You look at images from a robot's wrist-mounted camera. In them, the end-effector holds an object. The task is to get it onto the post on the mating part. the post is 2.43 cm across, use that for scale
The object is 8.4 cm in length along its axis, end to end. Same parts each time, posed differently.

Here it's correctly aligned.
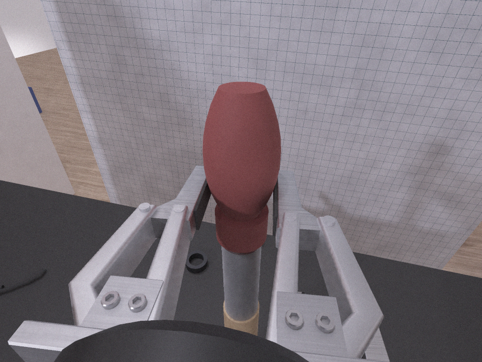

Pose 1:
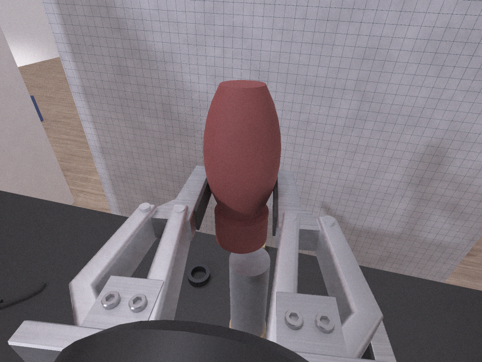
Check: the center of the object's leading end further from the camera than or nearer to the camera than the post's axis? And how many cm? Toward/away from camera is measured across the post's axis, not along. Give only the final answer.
0.58 cm further
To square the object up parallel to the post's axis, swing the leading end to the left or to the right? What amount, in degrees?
0°

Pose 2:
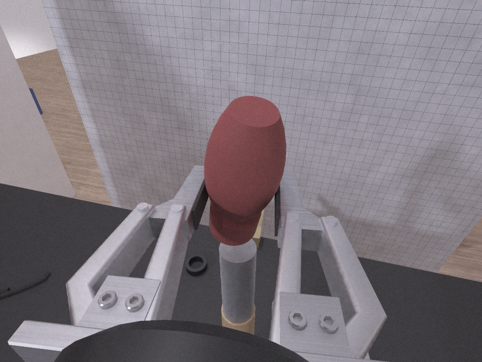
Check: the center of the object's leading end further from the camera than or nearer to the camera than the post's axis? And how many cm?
0.45 cm further
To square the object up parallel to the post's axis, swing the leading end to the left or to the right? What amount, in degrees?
6° right
